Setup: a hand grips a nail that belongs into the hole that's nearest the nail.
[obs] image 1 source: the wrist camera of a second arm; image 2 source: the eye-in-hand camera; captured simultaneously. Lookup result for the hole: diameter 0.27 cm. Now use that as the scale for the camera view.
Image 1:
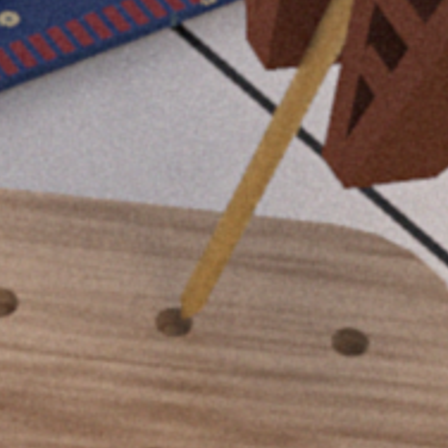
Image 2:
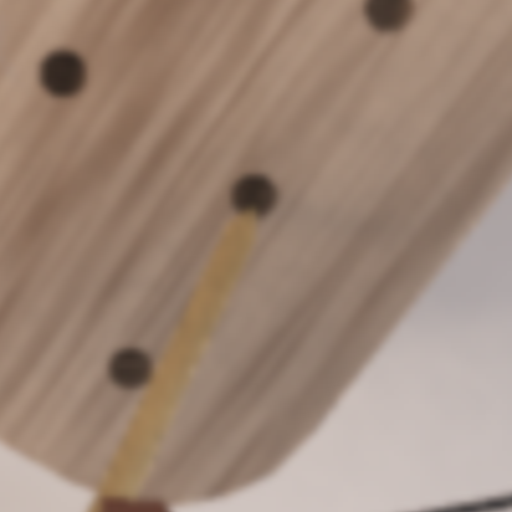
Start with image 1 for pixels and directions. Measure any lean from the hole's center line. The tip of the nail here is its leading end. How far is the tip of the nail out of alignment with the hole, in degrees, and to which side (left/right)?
12 degrees, left
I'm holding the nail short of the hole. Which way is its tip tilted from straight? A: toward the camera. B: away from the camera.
B
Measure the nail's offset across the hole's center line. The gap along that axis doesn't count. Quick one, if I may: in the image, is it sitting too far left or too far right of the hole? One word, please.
right
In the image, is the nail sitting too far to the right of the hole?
Yes
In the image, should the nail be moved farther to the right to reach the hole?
No
